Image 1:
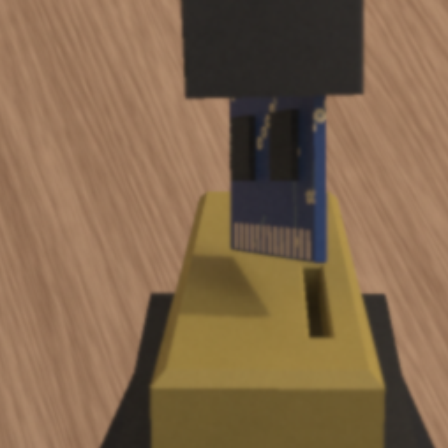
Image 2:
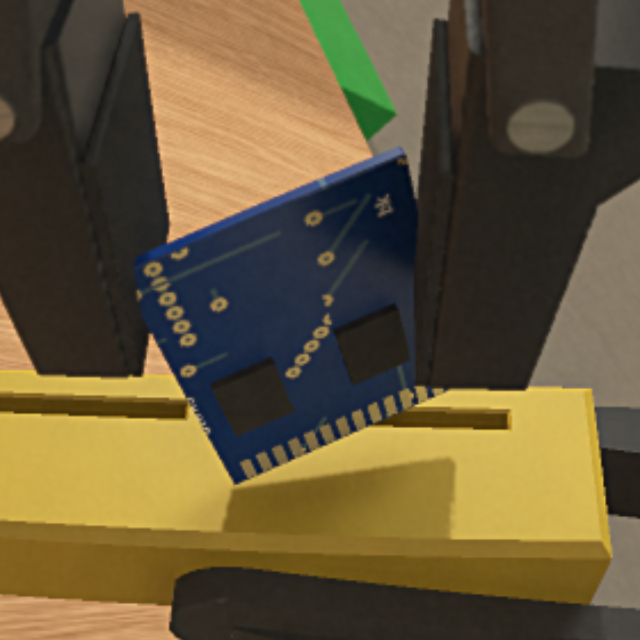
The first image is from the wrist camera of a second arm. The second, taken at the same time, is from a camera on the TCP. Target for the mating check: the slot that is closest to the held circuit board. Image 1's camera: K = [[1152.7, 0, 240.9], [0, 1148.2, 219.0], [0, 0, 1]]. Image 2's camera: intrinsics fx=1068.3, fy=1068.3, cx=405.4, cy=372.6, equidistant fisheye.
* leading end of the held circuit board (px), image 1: (274, 256)
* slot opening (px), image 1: (315, 297)
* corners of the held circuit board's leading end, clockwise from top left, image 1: (230, 250), (240, 249), (327, 263), (315, 263)
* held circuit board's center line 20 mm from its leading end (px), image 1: (273, 104)
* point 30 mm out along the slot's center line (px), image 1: (318, 63)
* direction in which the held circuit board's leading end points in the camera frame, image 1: [0.01, 1.00, 0.04]
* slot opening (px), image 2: (391, 416)
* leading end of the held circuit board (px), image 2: (343, 432)
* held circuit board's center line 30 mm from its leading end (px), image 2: (281, 263)
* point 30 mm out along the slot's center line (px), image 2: (405, 249)
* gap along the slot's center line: 4 mm
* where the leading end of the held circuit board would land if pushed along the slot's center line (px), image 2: (342, 450)
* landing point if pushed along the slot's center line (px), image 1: (274, 283)
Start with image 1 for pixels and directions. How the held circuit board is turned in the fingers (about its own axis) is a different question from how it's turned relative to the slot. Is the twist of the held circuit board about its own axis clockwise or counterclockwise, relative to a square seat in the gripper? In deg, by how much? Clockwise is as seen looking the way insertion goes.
counterclockwise, 23°
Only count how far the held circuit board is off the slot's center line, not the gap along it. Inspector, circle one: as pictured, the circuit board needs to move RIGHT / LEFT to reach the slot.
Right
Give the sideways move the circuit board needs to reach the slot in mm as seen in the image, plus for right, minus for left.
+5 mm
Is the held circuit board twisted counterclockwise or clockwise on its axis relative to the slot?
counterclockwise
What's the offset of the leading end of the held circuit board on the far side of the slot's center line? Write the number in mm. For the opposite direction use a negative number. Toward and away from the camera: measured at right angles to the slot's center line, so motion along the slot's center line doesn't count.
6
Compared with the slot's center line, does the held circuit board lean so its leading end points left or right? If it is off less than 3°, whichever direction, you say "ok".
ok
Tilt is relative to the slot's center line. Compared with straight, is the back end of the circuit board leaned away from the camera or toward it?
Away from the camera
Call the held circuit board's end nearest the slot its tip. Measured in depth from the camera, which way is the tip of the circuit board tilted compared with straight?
Toward the camera
